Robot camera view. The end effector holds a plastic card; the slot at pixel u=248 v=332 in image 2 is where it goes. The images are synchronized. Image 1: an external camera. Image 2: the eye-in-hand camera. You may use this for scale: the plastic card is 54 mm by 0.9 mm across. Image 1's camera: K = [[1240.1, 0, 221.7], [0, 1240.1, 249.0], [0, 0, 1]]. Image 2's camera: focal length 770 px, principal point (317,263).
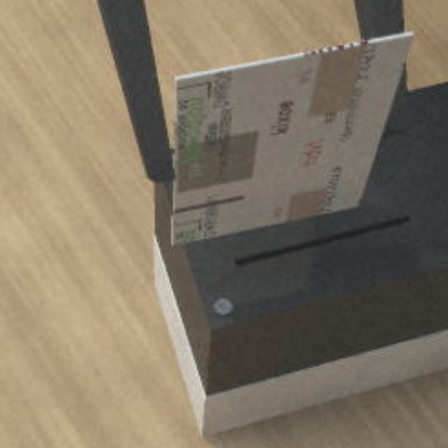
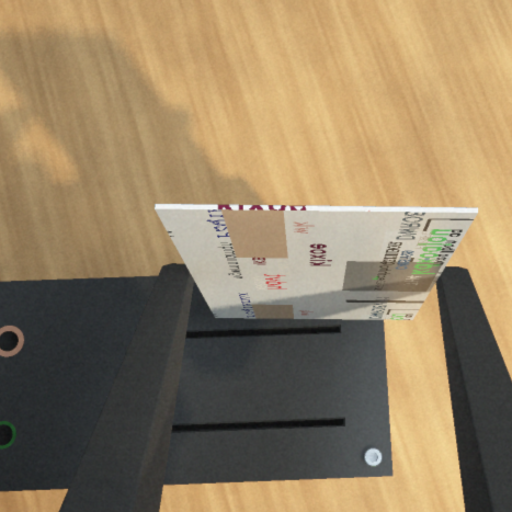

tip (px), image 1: (266,224)
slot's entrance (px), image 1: (324,240)
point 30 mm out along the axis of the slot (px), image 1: (336,191)
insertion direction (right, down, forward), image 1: [-0.04, 0.45, 0.89]
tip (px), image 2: (314,317)
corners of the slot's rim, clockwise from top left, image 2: (157,332), (337,326), (337,332), (157,338)
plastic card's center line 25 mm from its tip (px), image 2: (314,295)
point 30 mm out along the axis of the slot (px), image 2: (238,314)
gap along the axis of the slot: 20.5 mm
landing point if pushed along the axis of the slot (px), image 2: (314,329)
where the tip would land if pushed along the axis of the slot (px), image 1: (261,256)
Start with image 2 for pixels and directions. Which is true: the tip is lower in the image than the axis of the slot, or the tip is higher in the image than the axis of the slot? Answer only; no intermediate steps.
higher
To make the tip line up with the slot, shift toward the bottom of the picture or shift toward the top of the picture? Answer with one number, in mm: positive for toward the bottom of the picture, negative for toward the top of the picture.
0.9
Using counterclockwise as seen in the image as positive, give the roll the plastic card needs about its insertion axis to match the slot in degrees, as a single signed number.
2.7
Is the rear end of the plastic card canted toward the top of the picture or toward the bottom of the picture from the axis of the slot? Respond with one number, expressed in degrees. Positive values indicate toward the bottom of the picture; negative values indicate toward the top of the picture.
-2.3
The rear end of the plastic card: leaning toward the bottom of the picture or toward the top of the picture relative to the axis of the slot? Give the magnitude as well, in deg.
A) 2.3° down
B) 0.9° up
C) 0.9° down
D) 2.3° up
D
